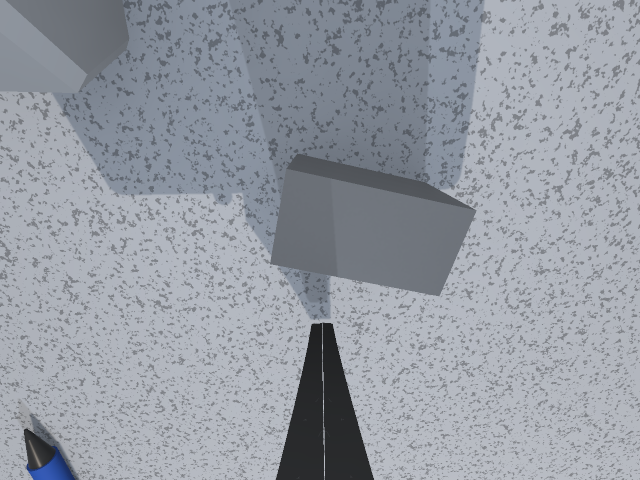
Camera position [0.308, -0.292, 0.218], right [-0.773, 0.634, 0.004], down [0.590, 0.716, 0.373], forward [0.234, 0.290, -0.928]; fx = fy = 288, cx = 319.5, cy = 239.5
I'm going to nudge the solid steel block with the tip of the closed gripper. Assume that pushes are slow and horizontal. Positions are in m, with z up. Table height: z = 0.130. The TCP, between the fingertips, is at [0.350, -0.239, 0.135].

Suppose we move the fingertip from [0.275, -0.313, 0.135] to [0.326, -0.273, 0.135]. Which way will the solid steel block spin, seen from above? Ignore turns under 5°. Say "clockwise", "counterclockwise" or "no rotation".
counterclockwise
